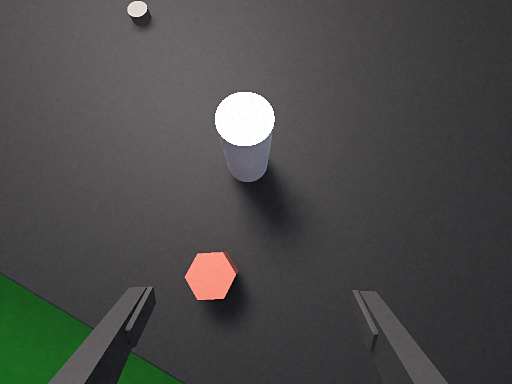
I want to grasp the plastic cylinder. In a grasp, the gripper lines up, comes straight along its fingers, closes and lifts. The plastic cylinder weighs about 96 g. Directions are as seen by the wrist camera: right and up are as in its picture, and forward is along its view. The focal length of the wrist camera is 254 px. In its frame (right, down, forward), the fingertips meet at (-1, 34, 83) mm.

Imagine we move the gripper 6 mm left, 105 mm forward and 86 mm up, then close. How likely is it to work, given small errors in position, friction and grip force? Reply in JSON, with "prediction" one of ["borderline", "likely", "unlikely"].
{"prediction": "likely"}
